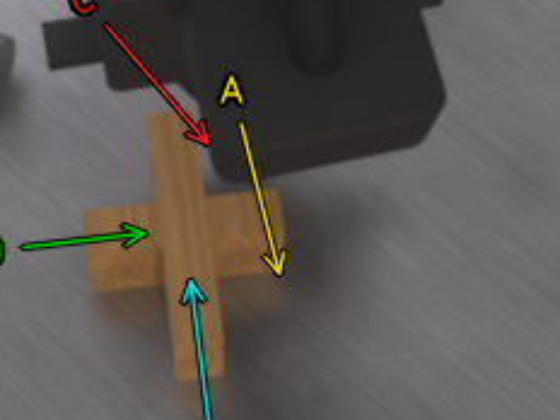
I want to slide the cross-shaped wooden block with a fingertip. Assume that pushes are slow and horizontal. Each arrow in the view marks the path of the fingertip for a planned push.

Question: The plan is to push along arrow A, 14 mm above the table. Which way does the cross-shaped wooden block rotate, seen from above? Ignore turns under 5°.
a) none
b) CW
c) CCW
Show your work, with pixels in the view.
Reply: The push goes from (241, 123) to (279, 272).
In the view, it goes mostly down.
The center of mass is at (184, 241).
The push's line passes right of the center of mass.
Pushing down, right of the center of mass, turns it clockwise.
Answer: b
